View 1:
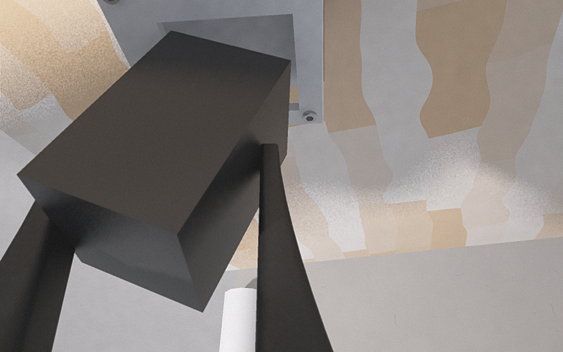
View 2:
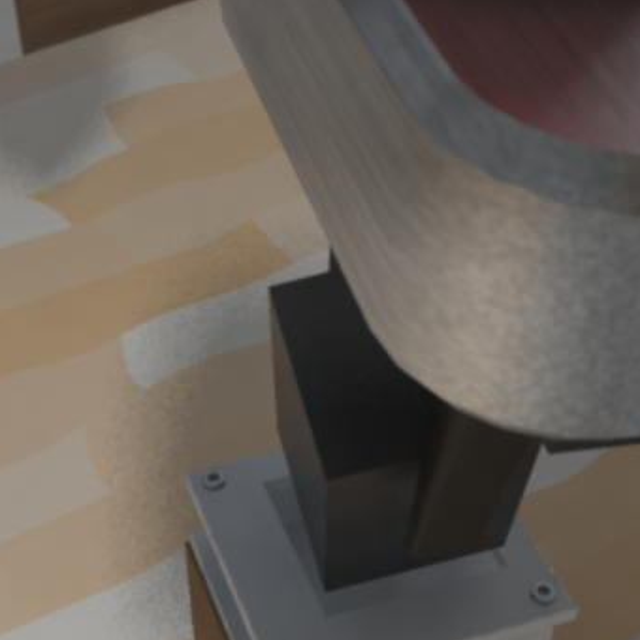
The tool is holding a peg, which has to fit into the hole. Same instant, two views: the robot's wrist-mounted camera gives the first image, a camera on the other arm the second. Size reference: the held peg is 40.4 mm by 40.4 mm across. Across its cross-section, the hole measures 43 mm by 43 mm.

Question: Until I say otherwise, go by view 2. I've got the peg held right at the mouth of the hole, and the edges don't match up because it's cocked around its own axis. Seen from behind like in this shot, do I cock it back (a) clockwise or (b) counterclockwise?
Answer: b
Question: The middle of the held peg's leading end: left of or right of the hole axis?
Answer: Right
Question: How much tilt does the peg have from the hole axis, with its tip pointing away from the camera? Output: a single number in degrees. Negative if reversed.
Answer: +21.5
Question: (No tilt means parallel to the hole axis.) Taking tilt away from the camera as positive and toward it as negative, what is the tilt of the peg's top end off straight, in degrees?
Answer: -21.5°
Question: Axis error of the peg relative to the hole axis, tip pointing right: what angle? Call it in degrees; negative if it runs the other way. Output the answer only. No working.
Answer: -1.2
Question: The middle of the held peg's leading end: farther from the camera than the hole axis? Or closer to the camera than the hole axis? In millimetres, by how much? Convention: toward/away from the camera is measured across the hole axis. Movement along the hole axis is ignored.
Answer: Farther, 0.4 mm
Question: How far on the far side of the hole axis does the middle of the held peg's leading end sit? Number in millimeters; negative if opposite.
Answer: +0.4
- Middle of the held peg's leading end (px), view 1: [233, 97]
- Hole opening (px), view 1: [235, 71]
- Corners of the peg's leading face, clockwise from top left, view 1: [170, 30], [291, 60], [286, 154], [190, 125]
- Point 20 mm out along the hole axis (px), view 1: [231, 113]
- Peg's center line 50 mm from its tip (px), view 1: [151, 208]
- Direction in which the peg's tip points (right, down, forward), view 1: [0.37, -0.71, 0.60]
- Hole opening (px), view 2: [381, 523]
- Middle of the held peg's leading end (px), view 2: [387, 486]
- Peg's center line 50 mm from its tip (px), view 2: [400, 387]
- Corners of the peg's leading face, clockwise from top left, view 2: [277, 429], [448, 386], [503, 546], [324, 592]
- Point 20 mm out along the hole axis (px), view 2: [385, 461]
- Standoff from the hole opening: 11.7 mm
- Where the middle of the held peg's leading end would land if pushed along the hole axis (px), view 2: [385, 522]
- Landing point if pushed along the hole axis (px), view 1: [236, 73]
